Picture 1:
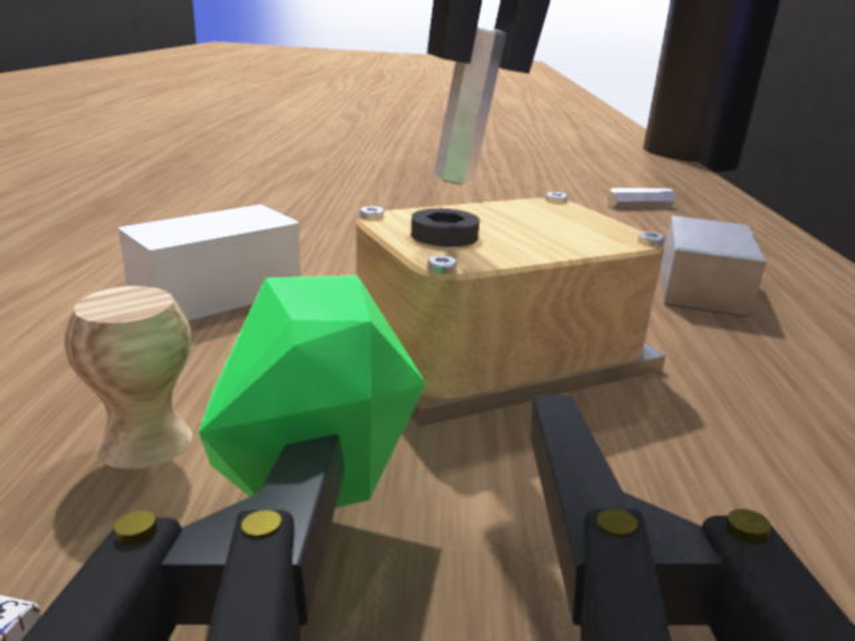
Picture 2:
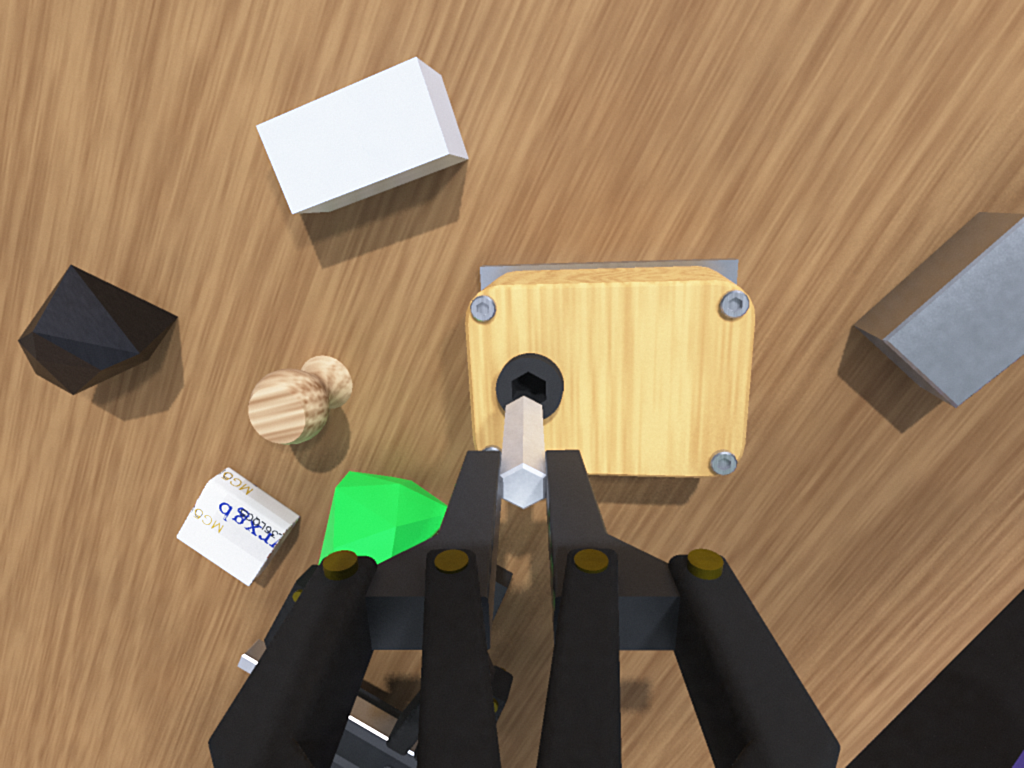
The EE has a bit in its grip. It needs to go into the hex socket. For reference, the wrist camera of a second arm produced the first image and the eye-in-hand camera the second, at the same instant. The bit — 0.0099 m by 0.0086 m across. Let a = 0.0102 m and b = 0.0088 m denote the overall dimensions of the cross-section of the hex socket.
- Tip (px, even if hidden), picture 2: (524, 413)
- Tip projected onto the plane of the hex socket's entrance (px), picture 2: (529, 400)
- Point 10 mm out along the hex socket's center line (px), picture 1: (448, 177)

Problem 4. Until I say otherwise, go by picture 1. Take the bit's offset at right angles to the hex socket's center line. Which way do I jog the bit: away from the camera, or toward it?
away

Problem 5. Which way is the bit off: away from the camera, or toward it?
toward

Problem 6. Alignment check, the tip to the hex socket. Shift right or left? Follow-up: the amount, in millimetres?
Left, 1.2 mm

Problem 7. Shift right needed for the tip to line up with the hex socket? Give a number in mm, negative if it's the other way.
-1.2
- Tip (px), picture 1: (453, 180)
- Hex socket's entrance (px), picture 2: (528, 390)
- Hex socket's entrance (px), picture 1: (445, 217)
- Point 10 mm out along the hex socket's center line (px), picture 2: (523, 403)
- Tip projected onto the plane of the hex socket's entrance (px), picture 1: (450, 220)
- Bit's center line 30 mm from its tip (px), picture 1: (480, 48)

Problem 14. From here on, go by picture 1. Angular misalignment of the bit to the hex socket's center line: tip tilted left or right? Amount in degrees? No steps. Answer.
Left, 7.8 deg

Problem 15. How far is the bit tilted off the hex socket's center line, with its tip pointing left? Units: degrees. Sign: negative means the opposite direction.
+7.8
